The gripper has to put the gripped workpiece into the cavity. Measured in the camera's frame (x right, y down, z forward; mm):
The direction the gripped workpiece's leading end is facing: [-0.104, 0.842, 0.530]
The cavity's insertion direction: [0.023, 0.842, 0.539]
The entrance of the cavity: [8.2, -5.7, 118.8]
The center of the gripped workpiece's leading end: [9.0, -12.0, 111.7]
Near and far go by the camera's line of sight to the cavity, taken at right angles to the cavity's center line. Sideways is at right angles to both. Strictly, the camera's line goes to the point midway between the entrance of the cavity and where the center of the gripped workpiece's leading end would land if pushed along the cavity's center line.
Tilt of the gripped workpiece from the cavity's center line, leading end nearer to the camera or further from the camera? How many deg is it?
nearer, 1°

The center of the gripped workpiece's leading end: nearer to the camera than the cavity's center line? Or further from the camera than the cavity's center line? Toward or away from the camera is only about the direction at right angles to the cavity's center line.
nearer

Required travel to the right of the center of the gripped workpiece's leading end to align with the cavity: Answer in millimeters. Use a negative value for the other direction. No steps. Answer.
-1.2

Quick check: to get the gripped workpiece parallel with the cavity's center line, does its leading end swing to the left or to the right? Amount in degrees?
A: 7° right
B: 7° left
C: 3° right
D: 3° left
A
